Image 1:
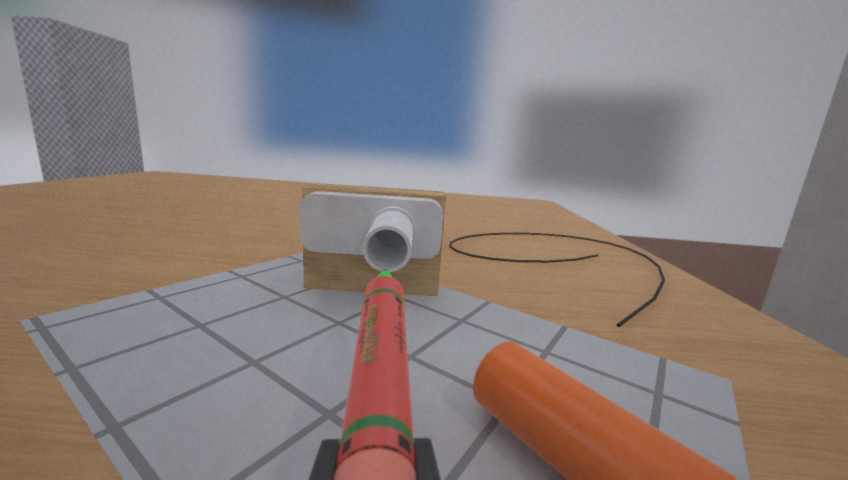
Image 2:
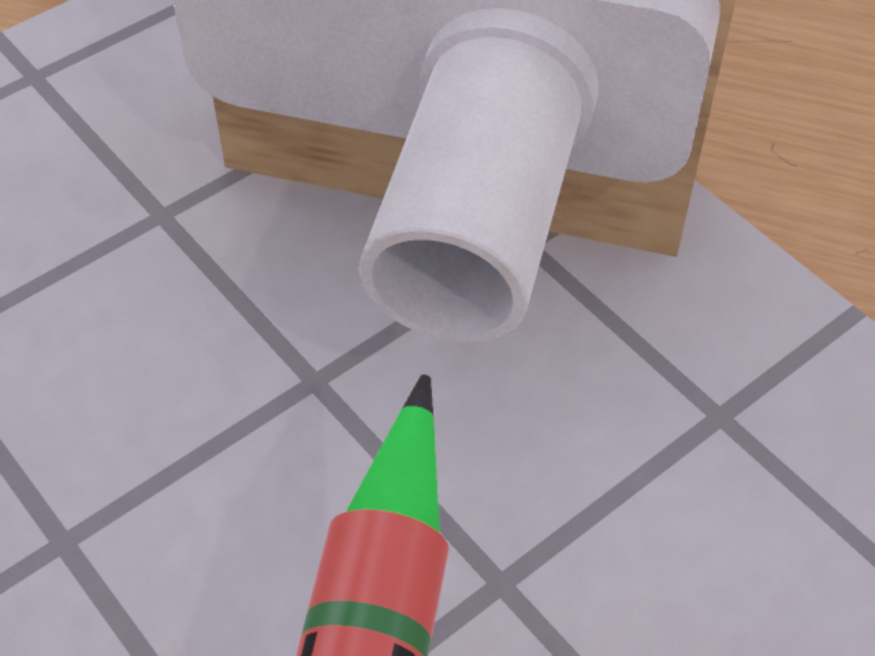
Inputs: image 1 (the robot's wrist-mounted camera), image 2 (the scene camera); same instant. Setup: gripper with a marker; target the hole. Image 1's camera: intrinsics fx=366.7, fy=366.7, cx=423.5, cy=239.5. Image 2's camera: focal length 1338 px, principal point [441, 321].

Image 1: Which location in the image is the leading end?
[385, 270]

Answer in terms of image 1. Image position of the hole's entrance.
[387, 249]

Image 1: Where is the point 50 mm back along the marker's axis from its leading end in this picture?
[383, 317]

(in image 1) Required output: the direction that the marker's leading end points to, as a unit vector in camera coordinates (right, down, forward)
[-0.08, -0.30, 0.95]

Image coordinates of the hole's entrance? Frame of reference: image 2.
[441, 289]

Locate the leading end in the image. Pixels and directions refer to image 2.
[425, 377]

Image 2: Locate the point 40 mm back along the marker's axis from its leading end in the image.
[370, 619]

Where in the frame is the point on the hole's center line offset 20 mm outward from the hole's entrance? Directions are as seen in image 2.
[407, 393]

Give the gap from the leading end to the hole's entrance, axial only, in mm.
11 mm

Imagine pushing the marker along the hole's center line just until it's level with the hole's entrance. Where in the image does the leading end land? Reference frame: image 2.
[443, 321]

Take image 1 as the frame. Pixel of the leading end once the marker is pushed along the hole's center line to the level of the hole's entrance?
[387, 263]

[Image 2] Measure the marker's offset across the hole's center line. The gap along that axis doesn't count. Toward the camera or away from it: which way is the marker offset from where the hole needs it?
Away

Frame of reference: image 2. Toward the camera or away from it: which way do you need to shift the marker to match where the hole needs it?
Toward

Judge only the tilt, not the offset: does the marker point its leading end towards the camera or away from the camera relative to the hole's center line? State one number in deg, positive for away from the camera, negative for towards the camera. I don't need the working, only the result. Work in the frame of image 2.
-1

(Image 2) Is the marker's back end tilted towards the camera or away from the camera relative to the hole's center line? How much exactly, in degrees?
Away, 1°
